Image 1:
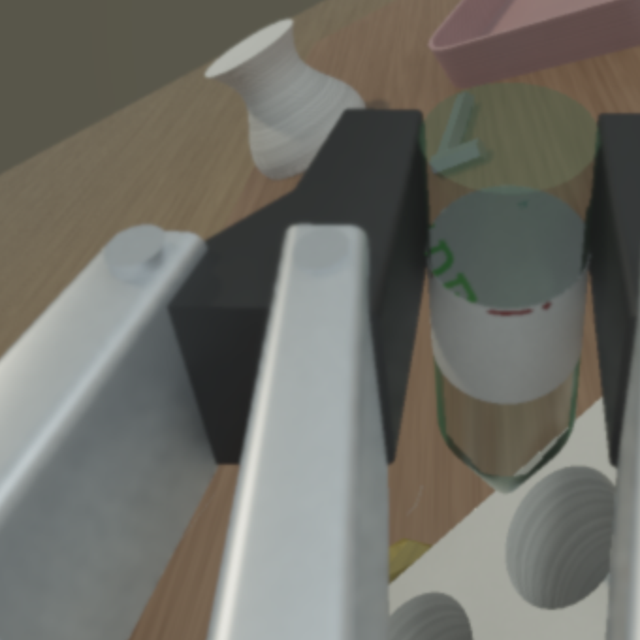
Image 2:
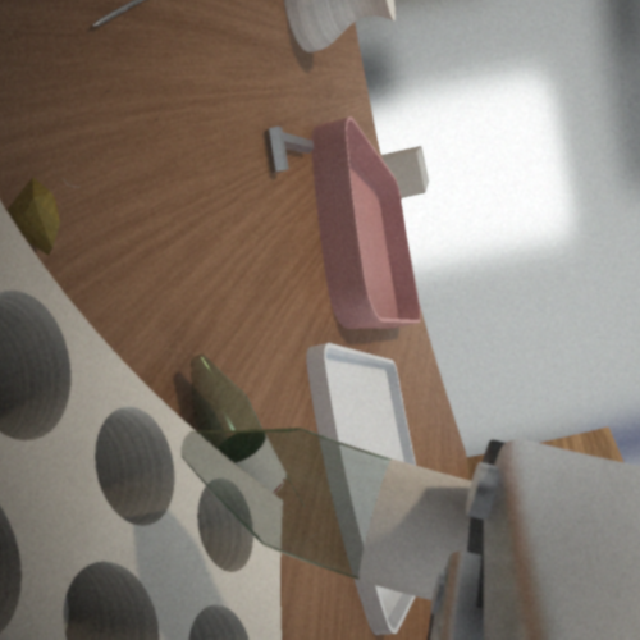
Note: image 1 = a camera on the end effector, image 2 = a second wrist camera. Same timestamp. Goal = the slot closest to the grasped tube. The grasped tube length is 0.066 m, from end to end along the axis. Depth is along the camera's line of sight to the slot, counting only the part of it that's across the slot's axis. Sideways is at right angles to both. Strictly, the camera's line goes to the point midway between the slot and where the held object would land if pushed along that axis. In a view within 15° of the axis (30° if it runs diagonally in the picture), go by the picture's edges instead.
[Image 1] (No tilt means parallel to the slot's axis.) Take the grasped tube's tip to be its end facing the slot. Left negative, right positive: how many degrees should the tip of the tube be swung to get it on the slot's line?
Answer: 20°
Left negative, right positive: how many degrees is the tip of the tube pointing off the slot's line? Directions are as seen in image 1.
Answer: -20°
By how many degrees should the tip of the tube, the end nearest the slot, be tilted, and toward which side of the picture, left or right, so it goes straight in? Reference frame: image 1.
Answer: 20° to the right
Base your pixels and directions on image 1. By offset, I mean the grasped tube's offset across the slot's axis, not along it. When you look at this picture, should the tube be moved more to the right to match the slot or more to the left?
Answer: right
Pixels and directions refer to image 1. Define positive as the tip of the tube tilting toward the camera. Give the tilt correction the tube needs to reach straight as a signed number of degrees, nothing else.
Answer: 22
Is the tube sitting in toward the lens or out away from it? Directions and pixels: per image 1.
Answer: out
